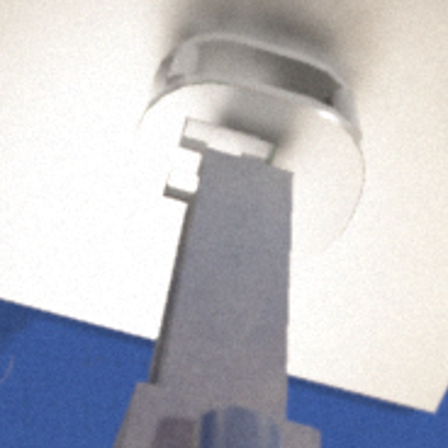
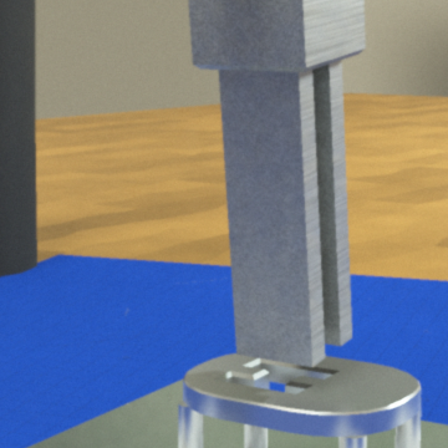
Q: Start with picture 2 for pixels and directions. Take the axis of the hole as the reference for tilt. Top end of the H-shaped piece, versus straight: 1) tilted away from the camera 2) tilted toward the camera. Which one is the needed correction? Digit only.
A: 1
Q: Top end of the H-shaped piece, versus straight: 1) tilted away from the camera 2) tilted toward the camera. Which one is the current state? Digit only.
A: 2
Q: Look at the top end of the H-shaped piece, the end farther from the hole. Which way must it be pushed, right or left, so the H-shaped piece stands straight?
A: Right
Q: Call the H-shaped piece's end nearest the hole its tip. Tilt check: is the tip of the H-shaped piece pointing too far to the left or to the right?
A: right
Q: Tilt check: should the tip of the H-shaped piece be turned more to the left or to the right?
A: left
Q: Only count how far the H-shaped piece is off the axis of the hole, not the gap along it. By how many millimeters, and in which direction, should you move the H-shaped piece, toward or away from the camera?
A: 2.0 mm away from the camera
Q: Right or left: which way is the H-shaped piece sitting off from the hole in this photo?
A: right
